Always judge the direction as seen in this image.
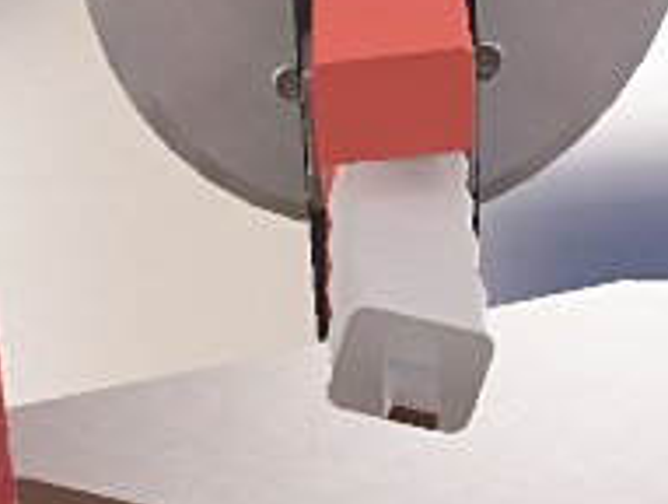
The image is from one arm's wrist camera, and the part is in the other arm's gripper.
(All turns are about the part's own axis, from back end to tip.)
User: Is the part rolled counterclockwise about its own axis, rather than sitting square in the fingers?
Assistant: No
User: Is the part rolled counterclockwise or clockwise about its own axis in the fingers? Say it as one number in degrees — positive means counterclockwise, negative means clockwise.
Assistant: -19
